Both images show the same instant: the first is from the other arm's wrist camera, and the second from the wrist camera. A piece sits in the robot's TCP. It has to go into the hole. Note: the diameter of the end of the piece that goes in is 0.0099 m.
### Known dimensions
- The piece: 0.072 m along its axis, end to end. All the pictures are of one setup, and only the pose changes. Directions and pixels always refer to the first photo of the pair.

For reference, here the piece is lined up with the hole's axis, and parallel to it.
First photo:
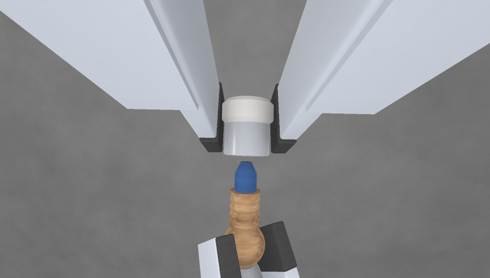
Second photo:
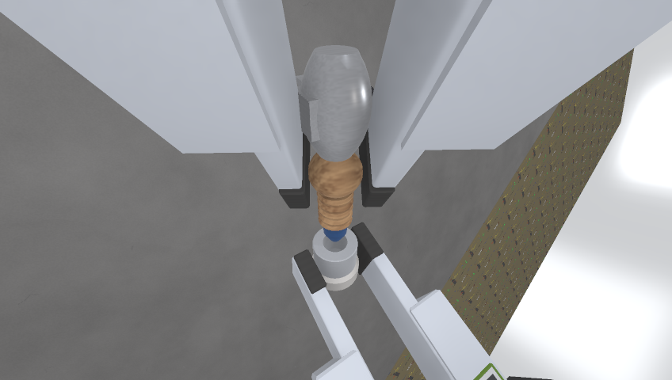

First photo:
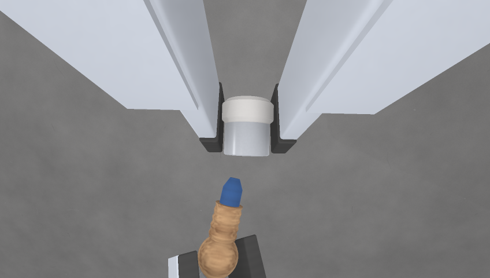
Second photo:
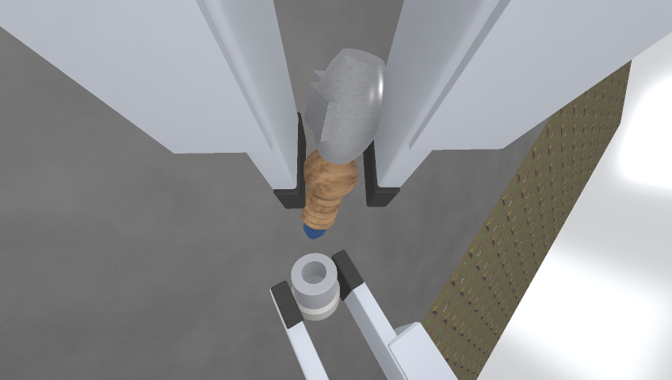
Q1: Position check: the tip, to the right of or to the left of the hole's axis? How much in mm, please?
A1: left, 5 mm
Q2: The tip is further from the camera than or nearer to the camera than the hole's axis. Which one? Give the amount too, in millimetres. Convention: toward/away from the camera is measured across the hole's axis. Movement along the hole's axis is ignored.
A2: further, 10 mm
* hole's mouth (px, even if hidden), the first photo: (246, 154)
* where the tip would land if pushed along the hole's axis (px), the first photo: (235, 153)
